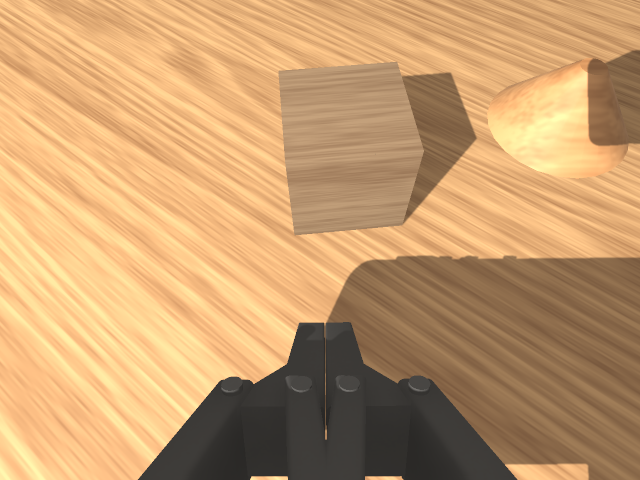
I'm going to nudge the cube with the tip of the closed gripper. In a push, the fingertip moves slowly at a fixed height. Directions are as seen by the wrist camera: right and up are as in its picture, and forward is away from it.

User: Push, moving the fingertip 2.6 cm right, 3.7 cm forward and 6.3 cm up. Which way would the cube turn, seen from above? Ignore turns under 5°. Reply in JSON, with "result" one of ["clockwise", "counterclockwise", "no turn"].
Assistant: {"result": "counterclockwise"}

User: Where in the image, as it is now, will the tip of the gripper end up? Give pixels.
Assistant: (392, 159)

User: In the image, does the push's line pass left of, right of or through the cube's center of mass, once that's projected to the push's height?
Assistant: Right of it

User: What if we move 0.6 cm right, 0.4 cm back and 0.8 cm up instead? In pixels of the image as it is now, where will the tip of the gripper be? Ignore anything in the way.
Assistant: (348, 329)
